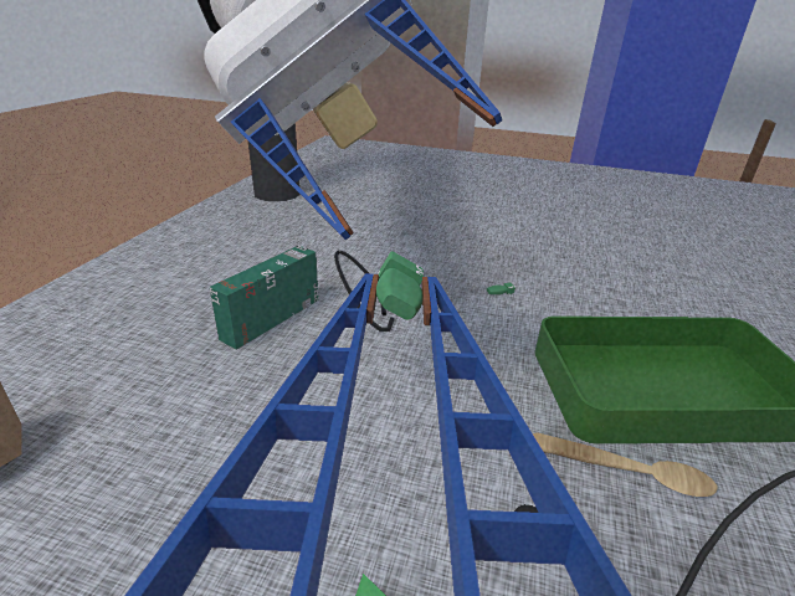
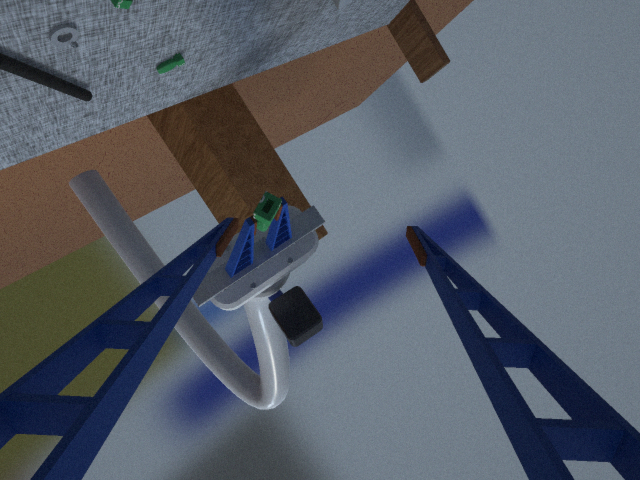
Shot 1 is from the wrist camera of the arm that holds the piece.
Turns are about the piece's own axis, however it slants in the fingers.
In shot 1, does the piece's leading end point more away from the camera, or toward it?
away

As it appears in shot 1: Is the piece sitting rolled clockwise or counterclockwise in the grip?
clockwise

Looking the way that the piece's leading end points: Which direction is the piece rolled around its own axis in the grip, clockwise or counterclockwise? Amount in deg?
clockwise, 28.1 degrees
